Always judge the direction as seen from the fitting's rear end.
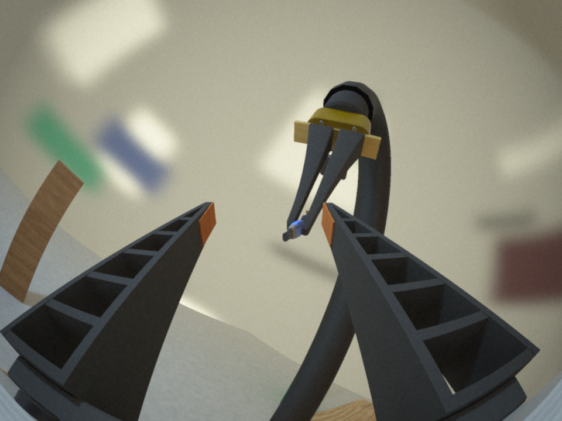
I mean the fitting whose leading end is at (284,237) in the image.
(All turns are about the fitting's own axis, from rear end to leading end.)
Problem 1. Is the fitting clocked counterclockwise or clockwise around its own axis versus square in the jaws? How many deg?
18° clockwise
